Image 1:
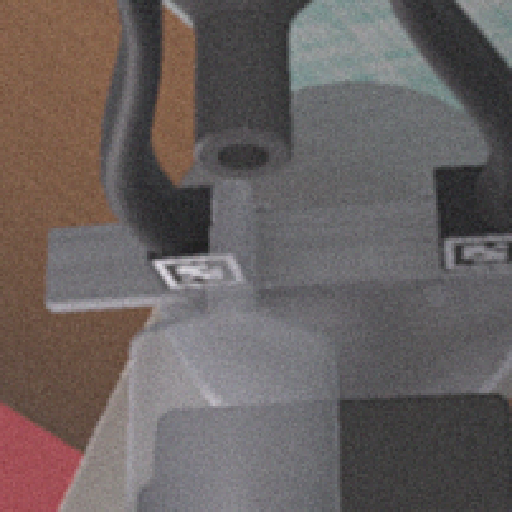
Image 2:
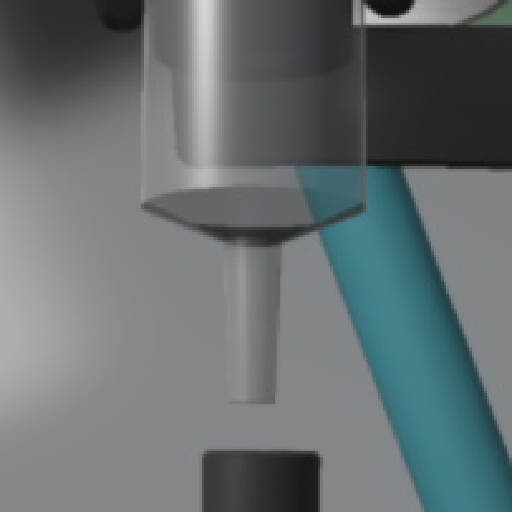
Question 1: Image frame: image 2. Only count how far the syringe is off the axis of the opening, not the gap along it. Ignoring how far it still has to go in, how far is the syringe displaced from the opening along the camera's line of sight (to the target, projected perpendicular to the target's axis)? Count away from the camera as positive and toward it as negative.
+0.9 mm

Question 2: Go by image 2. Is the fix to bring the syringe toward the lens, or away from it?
Toward the lens, 0.9 mm.

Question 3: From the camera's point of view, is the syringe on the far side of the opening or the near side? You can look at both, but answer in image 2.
The far side

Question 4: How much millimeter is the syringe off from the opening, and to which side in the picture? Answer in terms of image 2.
0.8 mm to the left

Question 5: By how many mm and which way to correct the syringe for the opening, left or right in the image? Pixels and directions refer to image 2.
0.8 mm right
